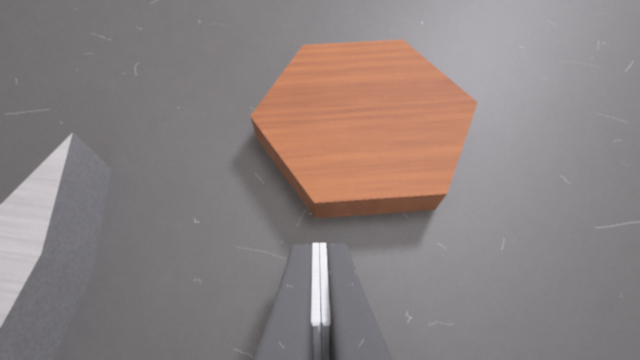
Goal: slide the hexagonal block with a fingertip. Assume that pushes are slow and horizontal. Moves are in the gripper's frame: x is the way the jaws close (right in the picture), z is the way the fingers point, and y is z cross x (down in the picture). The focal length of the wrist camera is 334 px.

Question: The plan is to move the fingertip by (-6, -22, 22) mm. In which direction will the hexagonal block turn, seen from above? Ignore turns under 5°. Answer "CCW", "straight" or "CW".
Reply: CW

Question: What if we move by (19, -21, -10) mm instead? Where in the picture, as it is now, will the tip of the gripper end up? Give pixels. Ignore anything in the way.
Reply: (389, 209)
